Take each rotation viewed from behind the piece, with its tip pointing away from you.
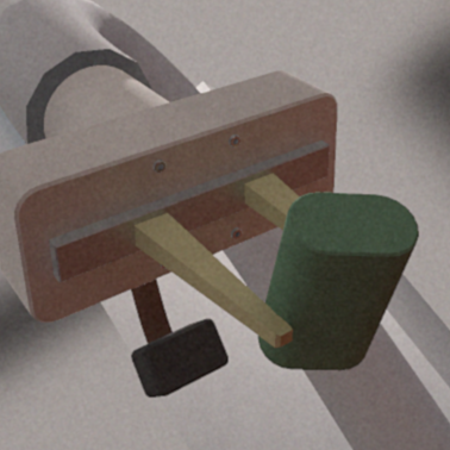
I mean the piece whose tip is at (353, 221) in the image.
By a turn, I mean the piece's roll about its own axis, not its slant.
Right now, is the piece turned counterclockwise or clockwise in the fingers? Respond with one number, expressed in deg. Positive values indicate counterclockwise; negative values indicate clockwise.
30.8
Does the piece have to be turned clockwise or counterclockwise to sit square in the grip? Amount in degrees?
clockwise, 30.8°
